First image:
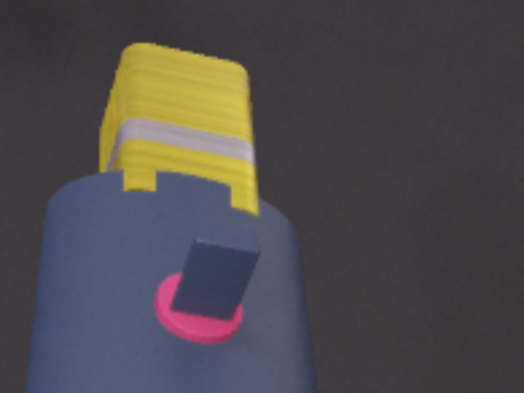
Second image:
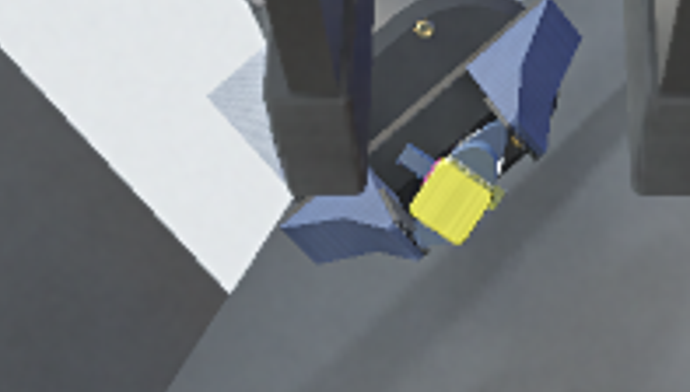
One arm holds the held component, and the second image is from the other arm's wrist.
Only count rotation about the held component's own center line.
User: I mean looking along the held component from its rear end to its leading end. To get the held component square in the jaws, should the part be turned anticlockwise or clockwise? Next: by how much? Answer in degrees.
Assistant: Anticlockwise, 15°
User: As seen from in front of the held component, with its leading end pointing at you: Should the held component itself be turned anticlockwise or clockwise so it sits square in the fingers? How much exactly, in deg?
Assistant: Clockwise, 15°
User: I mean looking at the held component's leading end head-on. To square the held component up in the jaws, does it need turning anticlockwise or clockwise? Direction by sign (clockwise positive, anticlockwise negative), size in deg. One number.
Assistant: 15
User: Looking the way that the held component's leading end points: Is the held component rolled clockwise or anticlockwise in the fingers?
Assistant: Clockwise
